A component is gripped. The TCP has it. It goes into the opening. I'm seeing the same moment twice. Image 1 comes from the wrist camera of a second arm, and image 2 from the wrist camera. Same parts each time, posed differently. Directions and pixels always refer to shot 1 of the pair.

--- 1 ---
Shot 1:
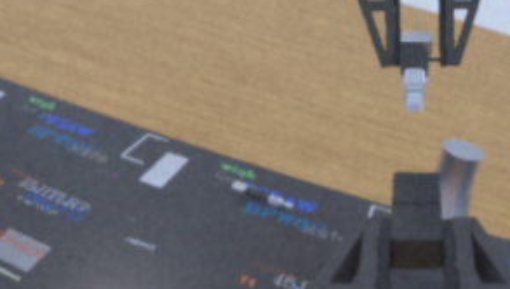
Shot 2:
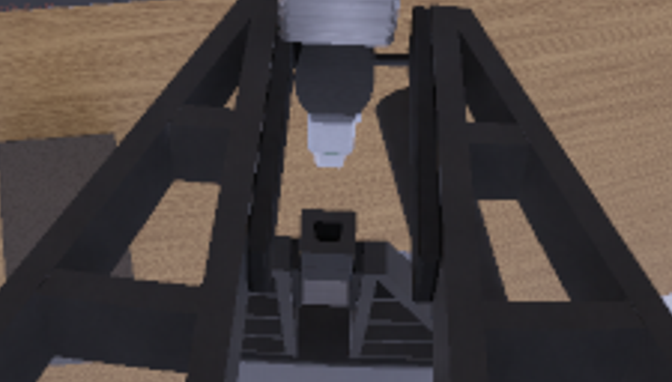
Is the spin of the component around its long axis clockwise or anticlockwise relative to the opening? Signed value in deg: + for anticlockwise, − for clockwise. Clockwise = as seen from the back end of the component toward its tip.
0
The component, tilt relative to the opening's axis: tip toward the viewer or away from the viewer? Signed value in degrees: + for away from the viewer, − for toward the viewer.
0

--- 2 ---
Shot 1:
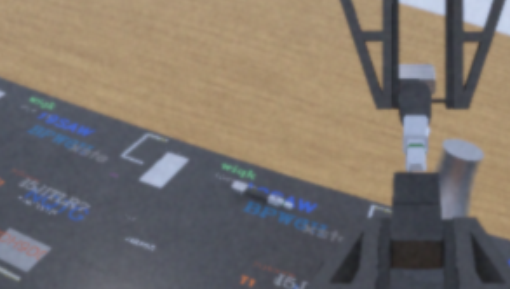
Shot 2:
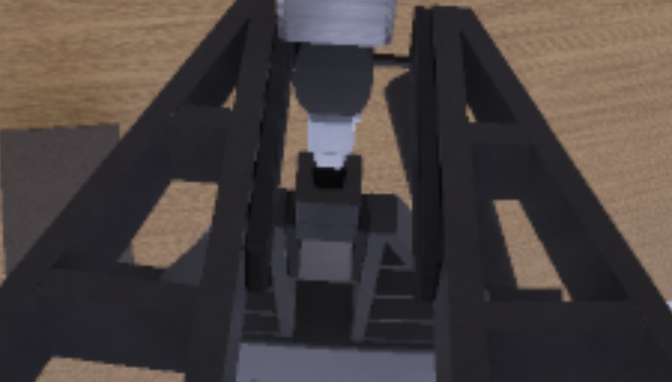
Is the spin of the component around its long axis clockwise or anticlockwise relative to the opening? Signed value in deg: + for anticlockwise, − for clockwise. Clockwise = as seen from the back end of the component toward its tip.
0
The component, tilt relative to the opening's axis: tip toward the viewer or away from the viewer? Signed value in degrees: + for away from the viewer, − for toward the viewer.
0
